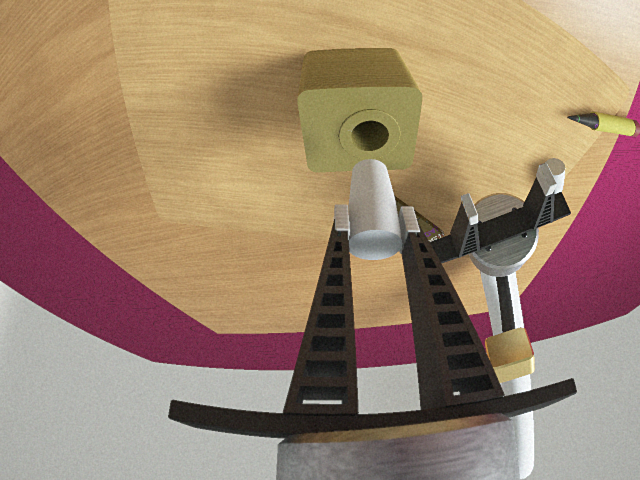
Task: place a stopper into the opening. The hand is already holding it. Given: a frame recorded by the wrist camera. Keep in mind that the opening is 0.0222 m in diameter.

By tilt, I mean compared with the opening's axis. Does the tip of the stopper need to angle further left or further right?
Further left
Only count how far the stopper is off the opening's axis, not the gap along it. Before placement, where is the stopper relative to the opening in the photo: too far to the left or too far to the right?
It's too far to the left.
